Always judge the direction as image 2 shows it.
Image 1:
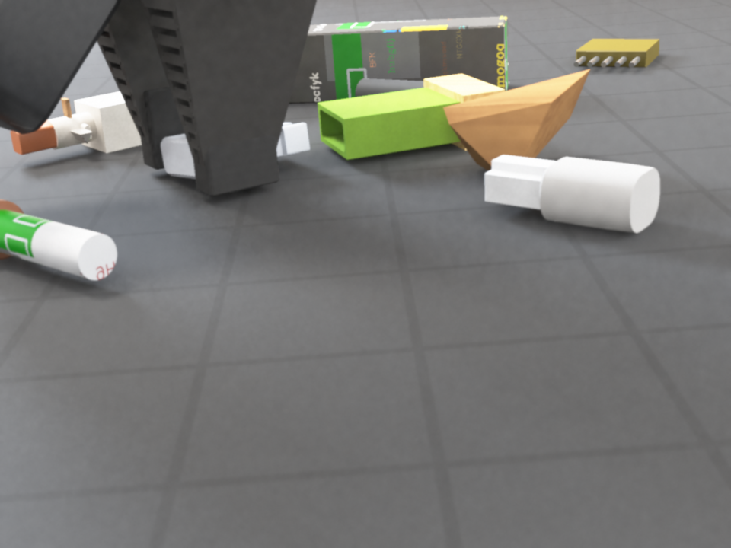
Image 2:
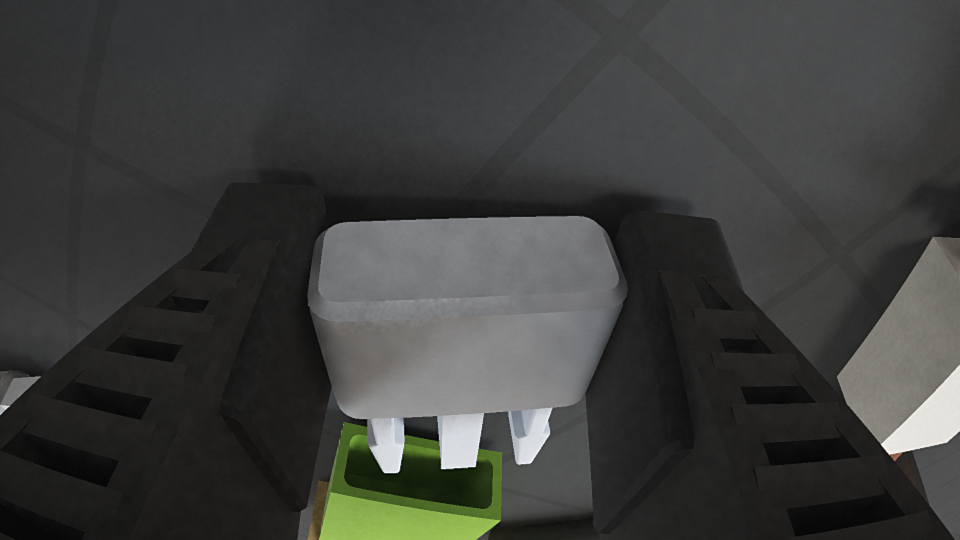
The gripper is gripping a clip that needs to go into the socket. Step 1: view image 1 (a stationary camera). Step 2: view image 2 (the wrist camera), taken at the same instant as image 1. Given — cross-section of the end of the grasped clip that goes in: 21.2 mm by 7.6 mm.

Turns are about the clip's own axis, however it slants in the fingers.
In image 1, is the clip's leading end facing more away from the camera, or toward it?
away
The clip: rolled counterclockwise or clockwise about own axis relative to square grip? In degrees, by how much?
counterclockwise, 8.7 degrees
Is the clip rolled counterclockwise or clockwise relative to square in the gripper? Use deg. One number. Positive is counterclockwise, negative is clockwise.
+8.7
